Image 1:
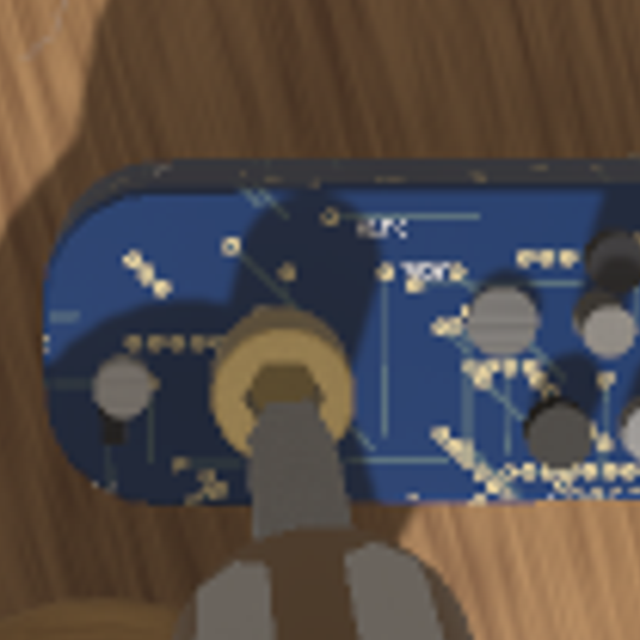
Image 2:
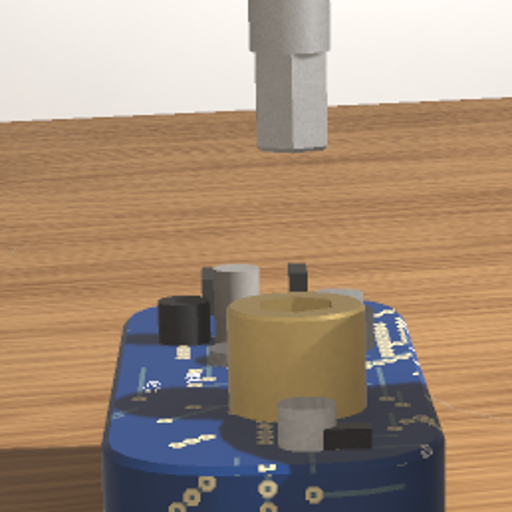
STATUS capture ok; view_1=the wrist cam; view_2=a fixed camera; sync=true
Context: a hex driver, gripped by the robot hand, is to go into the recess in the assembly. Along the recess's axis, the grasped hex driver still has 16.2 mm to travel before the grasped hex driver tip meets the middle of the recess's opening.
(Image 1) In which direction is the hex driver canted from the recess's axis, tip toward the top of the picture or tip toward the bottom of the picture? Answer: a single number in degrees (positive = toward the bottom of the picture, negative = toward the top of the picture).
0
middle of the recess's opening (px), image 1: (284, 398)
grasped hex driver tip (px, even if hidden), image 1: (290, 435)
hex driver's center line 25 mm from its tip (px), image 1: (299, 503)
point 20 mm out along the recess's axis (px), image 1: (290, 445)
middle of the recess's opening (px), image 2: (295, 304)
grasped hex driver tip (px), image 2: (292, 148)
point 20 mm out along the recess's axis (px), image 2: (291, 111)
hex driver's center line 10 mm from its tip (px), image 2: (290, 50)
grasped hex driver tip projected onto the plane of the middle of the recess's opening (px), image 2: (296, 304)
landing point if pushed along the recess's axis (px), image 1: (285, 398)
